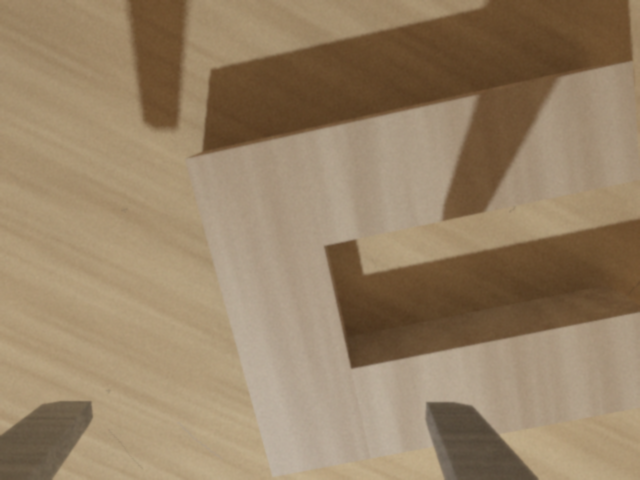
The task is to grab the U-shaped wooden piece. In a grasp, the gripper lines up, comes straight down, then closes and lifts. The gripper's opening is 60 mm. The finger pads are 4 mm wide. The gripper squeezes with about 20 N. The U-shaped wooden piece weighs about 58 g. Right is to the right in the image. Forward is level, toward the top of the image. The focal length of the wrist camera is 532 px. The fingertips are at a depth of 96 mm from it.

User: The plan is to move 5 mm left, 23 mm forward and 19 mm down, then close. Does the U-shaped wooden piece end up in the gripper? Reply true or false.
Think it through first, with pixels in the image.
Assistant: Open fingertips: (91, 258) and (386, 260)
Their height above the table: 27 mm
Way in: clear.
Between the pads: nothing. They close 10 mm short of it.
Answer: false
